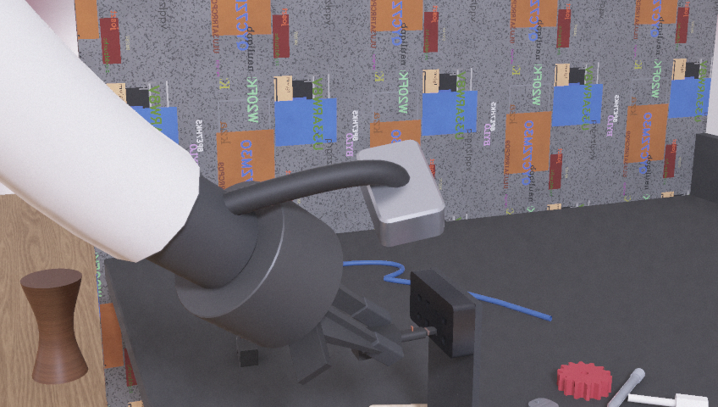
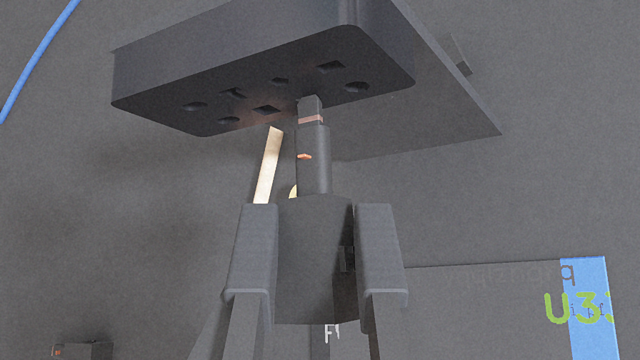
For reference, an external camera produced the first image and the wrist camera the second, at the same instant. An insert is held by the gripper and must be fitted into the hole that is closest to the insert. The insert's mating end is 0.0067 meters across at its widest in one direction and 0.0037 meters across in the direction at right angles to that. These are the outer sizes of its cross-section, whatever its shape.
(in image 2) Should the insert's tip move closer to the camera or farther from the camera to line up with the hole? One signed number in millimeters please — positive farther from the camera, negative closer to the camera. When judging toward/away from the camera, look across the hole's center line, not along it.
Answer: +3
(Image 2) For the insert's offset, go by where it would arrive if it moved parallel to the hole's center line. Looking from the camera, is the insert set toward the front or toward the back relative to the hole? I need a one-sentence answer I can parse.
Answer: It is set toward the front.
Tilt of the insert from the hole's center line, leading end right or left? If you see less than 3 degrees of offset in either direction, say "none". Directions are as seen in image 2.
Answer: none
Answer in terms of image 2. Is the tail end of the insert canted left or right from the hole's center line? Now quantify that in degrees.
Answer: 2 degrees right
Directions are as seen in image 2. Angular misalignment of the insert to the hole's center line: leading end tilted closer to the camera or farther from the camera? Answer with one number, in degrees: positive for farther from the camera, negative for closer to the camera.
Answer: -2
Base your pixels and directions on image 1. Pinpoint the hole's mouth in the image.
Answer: (435, 331)
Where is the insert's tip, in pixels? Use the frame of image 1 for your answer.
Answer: (435, 330)
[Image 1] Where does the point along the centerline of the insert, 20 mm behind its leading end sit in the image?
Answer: (408, 335)
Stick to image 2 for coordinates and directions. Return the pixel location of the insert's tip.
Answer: (310, 97)
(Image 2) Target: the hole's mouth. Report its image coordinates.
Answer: (309, 99)
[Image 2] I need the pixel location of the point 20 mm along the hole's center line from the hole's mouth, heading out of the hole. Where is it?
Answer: (310, 168)
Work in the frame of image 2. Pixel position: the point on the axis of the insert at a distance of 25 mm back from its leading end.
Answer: (314, 187)
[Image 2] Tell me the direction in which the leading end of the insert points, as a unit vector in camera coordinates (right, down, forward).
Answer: [-0.05, -0.98, 0.17]
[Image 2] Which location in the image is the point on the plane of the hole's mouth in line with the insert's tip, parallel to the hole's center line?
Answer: (310, 95)
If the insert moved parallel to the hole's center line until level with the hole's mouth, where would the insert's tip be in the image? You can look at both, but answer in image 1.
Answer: (436, 329)
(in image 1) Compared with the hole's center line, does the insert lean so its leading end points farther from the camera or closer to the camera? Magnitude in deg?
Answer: 1 degree closer
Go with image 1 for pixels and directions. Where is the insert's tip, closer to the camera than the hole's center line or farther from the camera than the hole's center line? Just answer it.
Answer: closer
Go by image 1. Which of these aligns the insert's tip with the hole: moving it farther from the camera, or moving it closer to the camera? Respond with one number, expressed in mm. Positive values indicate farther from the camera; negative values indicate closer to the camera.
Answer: +3
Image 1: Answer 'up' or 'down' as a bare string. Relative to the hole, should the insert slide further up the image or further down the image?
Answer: down
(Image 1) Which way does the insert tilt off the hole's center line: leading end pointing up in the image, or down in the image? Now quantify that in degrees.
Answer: 3 degrees up
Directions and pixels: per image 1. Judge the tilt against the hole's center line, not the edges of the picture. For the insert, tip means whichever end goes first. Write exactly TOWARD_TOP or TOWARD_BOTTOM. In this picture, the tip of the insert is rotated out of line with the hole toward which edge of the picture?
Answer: TOWARD_TOP
